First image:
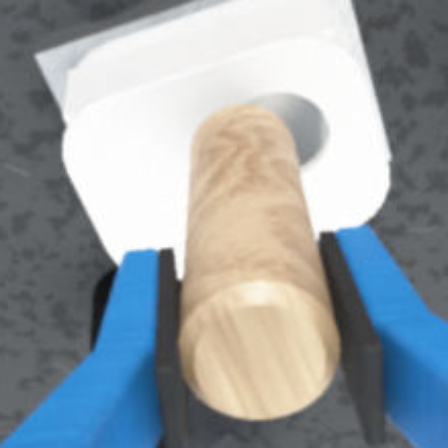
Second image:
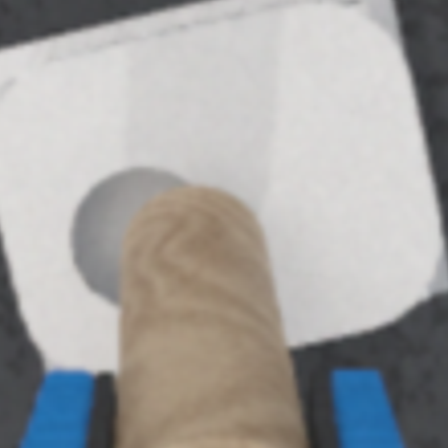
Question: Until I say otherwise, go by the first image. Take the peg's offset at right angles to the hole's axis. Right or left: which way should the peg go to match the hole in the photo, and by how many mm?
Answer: Right, 7.1 mm
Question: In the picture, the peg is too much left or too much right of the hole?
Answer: Too much left
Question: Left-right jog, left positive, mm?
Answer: -7.1 mm
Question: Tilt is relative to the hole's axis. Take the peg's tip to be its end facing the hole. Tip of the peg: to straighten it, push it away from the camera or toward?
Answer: Toward
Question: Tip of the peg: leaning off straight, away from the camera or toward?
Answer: Away
